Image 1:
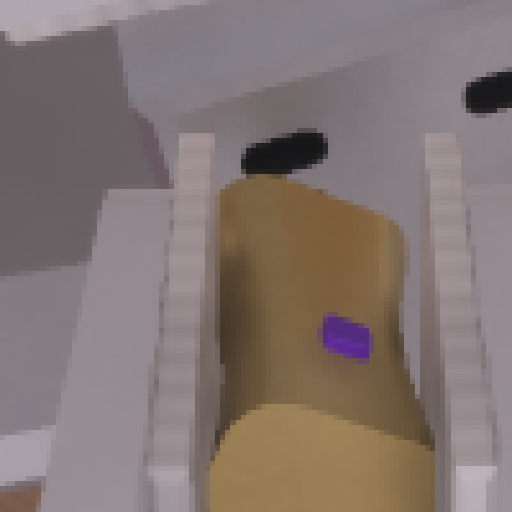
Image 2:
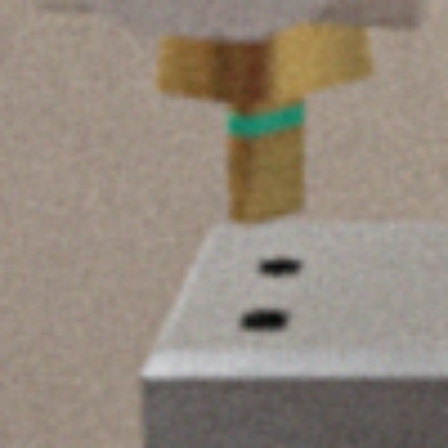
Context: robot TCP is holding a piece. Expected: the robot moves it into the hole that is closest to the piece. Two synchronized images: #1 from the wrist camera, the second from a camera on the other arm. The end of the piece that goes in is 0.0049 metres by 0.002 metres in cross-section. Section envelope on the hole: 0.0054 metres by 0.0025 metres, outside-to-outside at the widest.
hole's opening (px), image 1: x=283, y=155
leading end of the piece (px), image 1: x=294, y=196
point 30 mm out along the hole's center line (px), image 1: x=364, y=403
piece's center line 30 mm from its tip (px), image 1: x=328, y=479
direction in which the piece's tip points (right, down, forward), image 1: [-0.09, -0.37, 0.93]
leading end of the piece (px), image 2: x=266, y=215
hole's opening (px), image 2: x=264, y=320
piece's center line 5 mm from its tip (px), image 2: x=265, y=118
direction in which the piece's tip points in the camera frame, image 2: [-0.02, 0.96, 0.27]
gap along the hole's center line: 5.5 mm
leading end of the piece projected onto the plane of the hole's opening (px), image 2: x=267, y=320
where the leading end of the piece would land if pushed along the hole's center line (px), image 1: x=282, y=158
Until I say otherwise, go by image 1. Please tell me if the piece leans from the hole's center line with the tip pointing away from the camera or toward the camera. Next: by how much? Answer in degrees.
0°
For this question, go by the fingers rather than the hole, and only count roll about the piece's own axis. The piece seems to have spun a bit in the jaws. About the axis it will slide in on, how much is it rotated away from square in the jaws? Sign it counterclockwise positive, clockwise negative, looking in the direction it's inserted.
-23°
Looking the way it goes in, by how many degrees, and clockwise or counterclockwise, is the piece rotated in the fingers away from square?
It's rotated 23° clockwise away from square.
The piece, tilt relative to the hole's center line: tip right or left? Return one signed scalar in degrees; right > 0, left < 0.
5
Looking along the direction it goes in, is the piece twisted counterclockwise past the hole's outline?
No.
